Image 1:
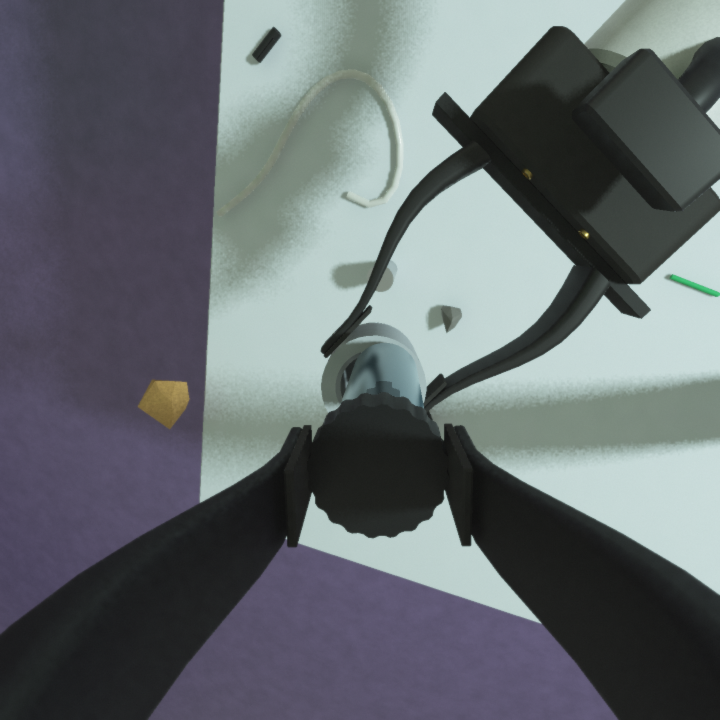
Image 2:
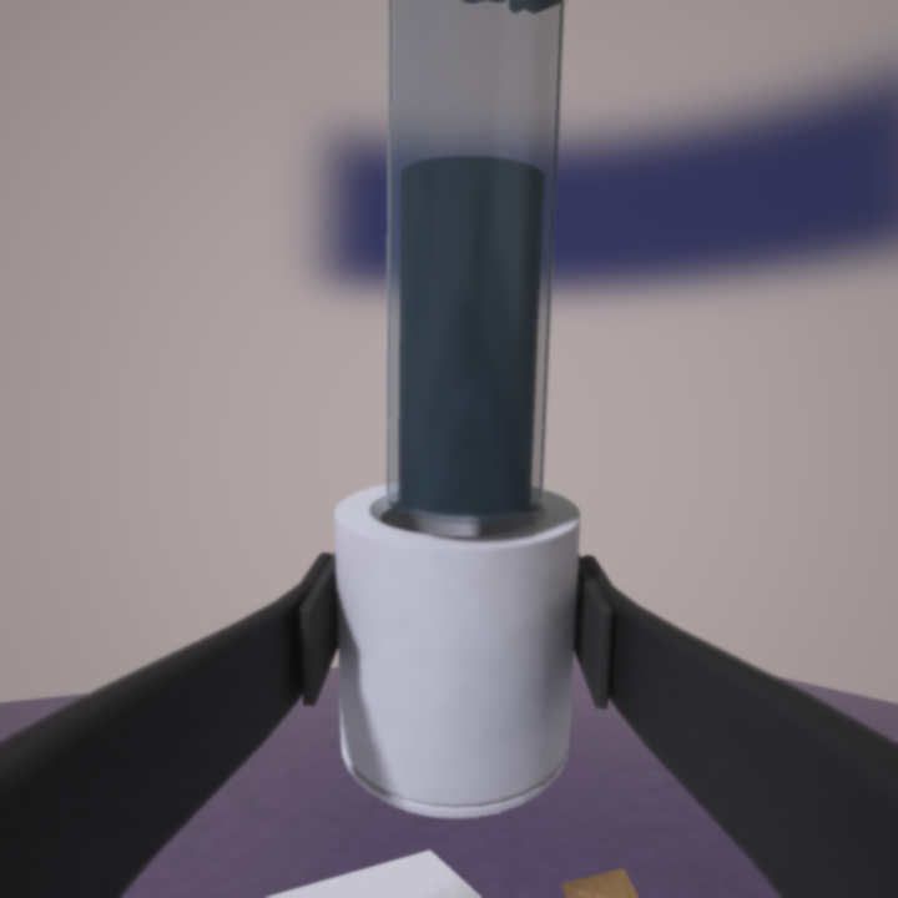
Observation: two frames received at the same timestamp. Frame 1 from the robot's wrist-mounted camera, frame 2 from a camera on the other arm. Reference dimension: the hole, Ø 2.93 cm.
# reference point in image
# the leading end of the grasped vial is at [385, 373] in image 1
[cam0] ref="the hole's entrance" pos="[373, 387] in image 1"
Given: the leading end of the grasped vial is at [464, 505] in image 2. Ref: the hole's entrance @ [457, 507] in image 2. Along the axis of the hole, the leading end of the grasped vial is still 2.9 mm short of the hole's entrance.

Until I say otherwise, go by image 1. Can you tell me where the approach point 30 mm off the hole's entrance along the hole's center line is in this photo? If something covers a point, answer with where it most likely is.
[373, 407]
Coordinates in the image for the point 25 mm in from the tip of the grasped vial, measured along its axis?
[383, 389]
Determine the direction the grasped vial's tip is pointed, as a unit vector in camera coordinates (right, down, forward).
[0.05, -0.21, 0.98]
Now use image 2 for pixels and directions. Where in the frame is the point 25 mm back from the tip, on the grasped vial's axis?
[467, 362]
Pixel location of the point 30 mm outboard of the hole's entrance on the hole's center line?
[459, 347]
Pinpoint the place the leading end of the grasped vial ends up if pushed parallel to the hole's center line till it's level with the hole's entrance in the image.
[464, 520]
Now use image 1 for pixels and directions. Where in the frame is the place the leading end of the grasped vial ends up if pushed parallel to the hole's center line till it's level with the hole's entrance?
[385, 372]
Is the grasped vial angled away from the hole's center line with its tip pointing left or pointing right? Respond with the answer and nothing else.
right
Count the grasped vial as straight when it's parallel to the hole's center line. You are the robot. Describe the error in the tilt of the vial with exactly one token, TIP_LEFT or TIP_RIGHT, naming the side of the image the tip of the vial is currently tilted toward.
TIP_RIGHT
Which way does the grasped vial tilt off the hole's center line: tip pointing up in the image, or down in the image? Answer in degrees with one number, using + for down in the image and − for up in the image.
-1
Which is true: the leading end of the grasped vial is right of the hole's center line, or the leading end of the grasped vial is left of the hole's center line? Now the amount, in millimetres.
5 mm right
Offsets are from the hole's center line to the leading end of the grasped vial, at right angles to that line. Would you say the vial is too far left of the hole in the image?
No
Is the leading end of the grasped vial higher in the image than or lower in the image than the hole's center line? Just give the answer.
higher
